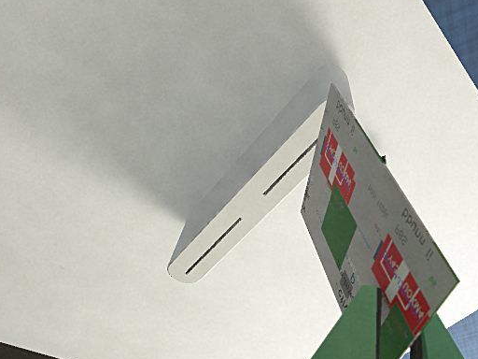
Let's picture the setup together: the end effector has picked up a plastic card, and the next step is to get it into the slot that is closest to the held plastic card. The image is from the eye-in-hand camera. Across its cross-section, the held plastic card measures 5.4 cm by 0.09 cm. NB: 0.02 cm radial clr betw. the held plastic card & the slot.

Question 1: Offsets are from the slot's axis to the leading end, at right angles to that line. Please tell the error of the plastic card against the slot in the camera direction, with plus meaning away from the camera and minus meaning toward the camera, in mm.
-19.6 mm
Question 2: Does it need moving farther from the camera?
Yes.
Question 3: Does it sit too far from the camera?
No.
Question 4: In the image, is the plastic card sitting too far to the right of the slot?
Yes
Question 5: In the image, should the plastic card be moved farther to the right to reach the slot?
No
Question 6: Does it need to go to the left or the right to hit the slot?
left
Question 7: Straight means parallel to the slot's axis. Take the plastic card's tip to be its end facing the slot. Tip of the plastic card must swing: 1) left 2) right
2
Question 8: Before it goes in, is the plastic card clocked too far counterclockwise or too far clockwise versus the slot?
counterclockwise
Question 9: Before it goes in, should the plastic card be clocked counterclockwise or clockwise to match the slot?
clockwise
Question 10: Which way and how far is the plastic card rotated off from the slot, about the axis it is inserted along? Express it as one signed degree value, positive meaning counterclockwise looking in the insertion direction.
+30°
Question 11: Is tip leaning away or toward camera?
toward
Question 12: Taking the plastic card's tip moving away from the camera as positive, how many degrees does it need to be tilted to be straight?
8°
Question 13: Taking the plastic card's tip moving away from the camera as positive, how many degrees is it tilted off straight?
-8°
